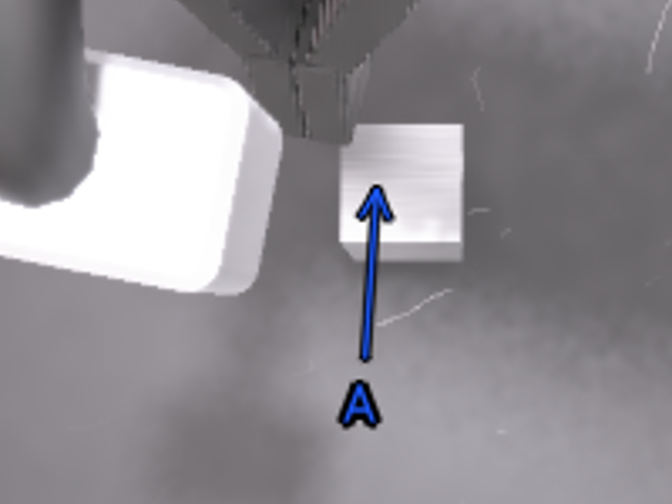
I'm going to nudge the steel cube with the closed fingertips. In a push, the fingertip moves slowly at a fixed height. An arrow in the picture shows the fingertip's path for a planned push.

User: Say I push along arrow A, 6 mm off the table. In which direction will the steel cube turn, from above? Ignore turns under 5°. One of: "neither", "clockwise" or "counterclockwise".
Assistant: clockwise
